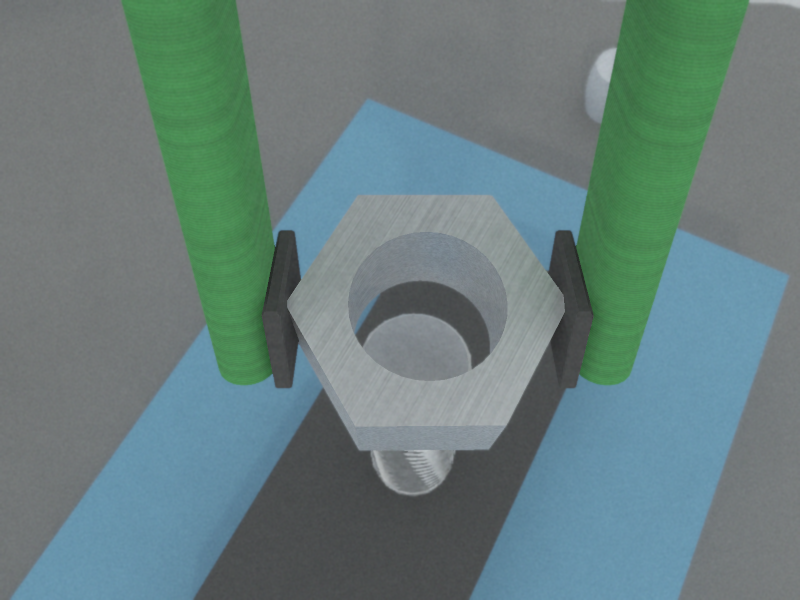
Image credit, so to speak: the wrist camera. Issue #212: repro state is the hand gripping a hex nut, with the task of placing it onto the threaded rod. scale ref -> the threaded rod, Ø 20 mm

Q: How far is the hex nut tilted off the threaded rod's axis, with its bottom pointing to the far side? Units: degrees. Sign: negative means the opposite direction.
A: 4.7
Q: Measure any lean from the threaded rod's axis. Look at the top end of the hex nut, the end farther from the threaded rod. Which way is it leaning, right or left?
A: Right
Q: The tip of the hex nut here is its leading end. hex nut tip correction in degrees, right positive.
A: 1.9
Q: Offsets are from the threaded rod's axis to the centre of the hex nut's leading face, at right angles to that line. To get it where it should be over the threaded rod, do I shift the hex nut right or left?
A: left
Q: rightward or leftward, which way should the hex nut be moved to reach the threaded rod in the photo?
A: leftward
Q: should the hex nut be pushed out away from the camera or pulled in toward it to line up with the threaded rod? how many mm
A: pushed out away from the camera, 2.4 mm
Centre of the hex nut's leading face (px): (421, 343)
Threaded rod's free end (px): (415, 363)
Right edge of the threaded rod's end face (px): (468, 365)
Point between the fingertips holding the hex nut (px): (424, 344)
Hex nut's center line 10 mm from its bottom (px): (425, 321)
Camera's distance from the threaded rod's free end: 12.7 cm
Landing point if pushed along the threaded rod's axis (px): (420, 377)
